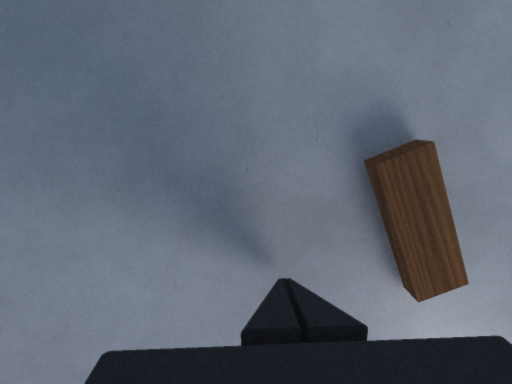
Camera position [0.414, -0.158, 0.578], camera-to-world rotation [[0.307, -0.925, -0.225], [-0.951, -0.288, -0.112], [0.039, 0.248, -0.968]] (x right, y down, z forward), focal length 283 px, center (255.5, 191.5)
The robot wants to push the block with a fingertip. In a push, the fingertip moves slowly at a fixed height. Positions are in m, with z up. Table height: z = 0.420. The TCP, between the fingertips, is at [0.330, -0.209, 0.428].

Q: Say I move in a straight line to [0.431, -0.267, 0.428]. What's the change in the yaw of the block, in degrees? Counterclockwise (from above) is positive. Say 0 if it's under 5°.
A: -45
